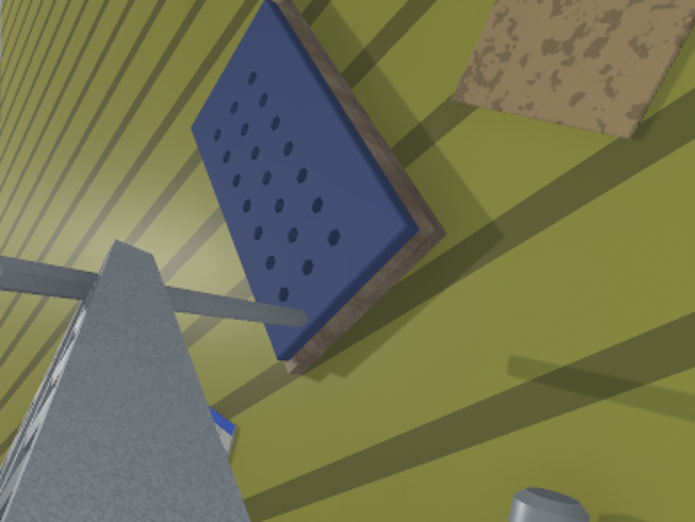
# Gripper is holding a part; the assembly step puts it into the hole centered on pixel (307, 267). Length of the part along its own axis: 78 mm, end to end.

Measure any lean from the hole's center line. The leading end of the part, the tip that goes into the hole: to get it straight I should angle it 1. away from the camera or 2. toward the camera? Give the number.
2
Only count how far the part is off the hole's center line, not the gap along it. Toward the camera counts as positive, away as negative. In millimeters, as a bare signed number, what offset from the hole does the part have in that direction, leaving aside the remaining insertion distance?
13
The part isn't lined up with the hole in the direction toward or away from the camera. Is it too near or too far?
Too near
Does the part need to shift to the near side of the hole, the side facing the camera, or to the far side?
far
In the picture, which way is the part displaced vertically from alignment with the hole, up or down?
Down
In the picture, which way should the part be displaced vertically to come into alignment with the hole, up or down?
Up
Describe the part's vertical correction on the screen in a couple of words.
Move it up
